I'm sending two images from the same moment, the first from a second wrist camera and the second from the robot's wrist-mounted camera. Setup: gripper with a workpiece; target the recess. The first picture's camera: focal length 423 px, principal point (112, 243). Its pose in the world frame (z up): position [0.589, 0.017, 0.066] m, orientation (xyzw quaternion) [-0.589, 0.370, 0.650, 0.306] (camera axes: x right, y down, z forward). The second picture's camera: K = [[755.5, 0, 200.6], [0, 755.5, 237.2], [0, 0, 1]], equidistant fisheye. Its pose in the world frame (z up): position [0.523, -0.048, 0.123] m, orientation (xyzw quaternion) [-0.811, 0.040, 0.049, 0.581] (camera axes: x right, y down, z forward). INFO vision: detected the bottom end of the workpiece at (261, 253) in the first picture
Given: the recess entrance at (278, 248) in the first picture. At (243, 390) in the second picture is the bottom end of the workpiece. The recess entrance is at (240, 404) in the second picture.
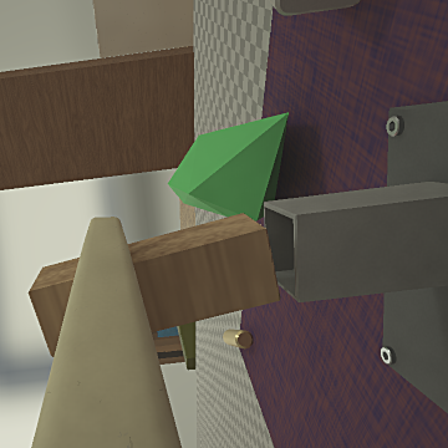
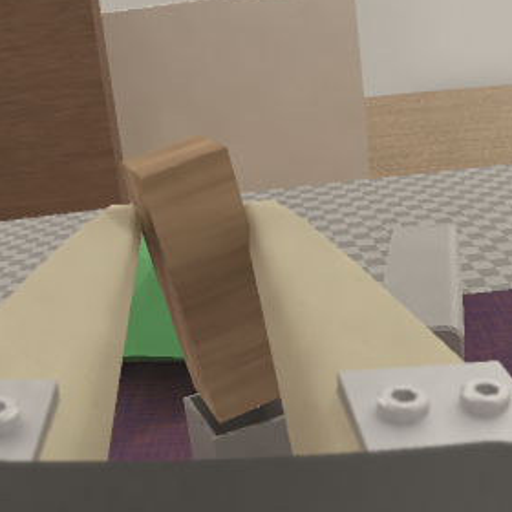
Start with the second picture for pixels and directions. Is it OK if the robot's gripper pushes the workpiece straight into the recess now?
Not yet. Swing the workpiece's rear end 9° right, pivoting on its tip. Shift the workpiece 0.1 cm left and 0.3 cm away from the camera. Then slide it straight in.
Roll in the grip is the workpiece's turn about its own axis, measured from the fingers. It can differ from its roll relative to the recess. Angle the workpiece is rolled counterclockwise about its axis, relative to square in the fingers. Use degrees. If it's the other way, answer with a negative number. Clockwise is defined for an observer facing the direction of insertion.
17
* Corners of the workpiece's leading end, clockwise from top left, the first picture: (245, 214), (267, 229), (280, 297), (257, 273)
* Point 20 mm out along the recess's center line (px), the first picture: (203, 257)
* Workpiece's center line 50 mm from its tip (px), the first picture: (78, 301)
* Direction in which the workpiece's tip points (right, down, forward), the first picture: [0.96, -0.26, -0.09]
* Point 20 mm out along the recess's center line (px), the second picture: (231, 331)
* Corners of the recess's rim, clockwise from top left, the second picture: (189, 397), (261, 376), (294, 411), (216, 436)
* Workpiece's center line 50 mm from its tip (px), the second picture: (182, 195)
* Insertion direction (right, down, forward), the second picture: [0.13, 0.94, 0.32]
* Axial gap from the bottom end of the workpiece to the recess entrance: 0.6 cm
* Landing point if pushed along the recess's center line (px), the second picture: (245, 410)
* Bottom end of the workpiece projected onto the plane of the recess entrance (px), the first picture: (283, 251)
